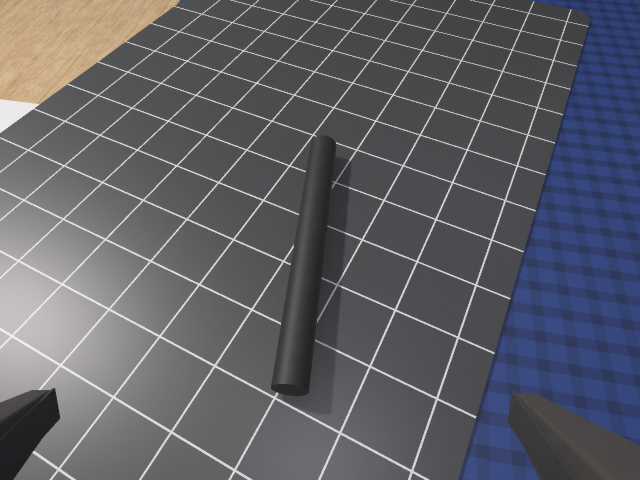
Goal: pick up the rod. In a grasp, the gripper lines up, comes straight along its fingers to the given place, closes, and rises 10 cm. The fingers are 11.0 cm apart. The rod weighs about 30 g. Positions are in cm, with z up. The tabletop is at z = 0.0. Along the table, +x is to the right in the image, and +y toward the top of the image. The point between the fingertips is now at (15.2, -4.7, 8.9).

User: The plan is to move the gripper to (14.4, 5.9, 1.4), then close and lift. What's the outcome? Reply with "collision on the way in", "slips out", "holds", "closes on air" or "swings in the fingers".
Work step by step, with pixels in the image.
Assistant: Open fingertips: (184, 235) and (394, 235)
Their height above the table: 1.4 cm
Way in: clear.
The fingers overlap it by 0.9 cm from their tips.
Width at the pads: 1.5 cm
Once gripped, the pads press on it about 15° from head-on.
Weight: about 30 g
Center of mass: (309, 244)
The pads can hold that.
Answer: holds
